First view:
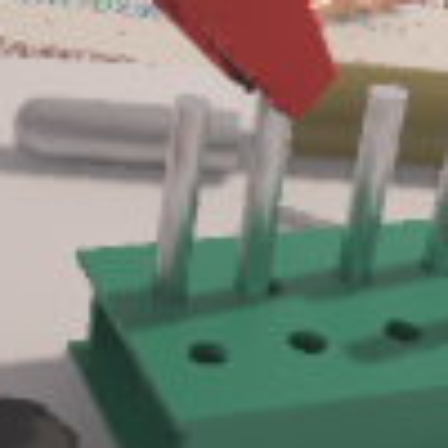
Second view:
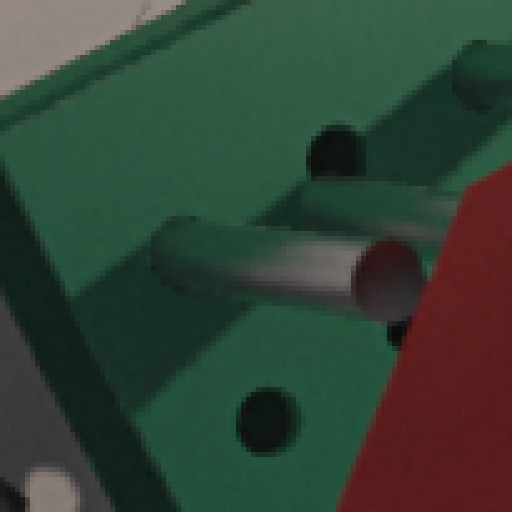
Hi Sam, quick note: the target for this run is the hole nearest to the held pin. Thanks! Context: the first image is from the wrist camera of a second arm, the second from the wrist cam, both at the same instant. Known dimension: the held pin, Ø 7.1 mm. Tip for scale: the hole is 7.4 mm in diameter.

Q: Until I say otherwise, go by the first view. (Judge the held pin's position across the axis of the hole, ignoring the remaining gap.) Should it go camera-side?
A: No.

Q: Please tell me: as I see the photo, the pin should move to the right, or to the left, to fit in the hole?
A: To the right

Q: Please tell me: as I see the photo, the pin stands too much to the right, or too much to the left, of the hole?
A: Too much to the left

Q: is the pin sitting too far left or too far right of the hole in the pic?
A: too far left

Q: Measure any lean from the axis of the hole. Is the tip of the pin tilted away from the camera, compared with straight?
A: Yes
